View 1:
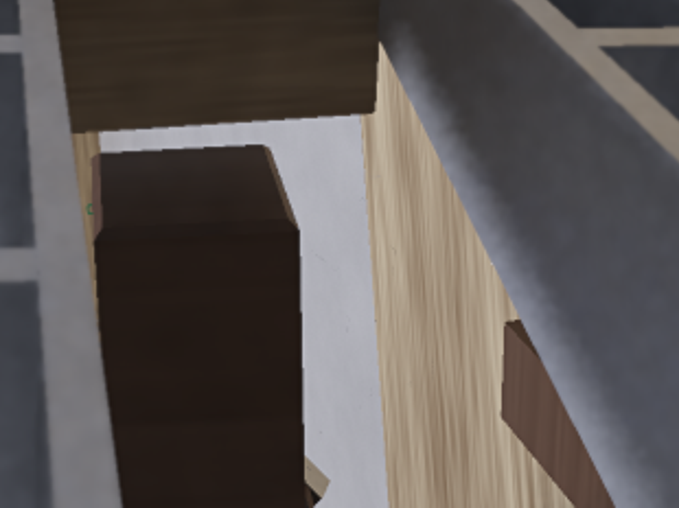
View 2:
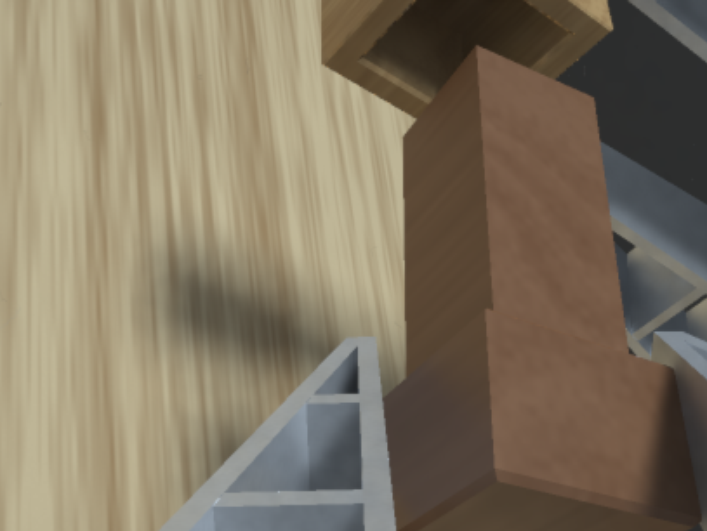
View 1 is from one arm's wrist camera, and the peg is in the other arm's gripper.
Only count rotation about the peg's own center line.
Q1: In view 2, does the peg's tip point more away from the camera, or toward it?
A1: Away

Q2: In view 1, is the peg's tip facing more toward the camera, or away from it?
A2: Toward

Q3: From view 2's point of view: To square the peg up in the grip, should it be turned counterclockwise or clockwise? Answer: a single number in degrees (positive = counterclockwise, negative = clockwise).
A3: 28
